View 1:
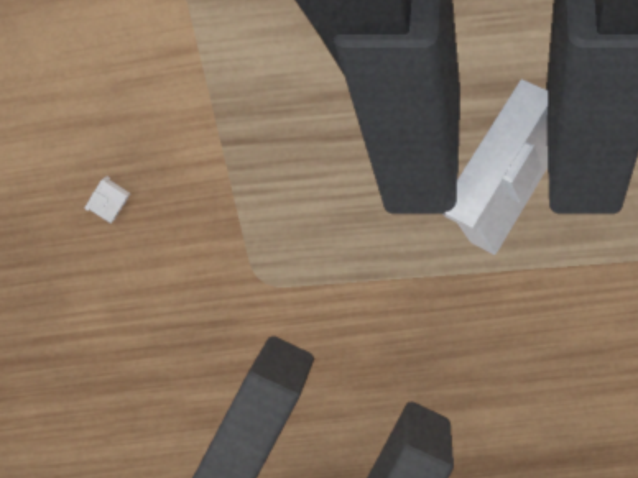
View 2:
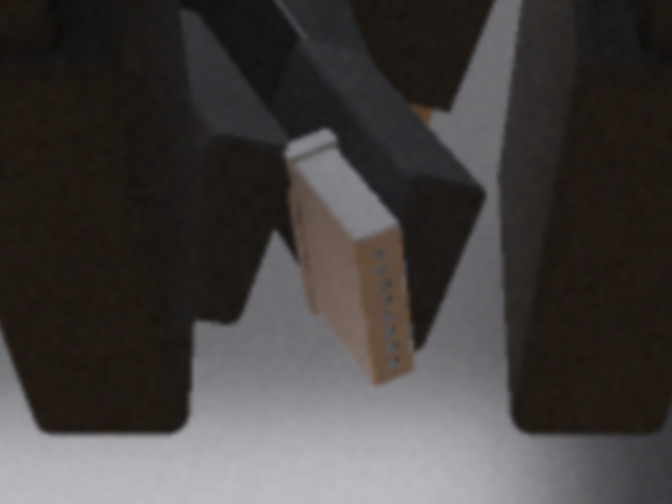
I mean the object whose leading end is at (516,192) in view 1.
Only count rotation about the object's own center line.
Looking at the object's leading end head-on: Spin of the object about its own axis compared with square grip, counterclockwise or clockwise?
Counterclockwise
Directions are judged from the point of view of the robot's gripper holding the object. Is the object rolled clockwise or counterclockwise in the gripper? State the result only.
Clockwise
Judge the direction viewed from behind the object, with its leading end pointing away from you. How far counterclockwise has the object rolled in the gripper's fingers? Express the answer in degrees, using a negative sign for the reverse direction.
-31
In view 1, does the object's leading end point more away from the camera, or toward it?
Away
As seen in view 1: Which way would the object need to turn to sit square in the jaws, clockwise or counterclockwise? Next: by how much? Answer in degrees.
Counterclockwise, 31°
